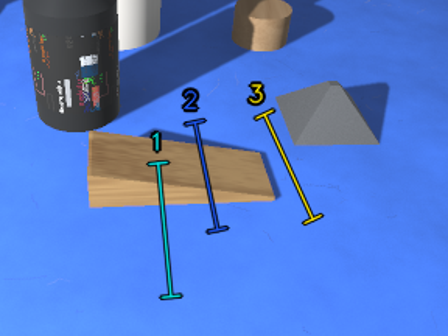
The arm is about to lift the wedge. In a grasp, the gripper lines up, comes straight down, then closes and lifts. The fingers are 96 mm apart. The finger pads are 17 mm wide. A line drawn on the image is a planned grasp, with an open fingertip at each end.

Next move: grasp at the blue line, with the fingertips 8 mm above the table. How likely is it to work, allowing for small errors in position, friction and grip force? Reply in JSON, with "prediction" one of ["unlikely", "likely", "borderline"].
{"prediction": "likely"}
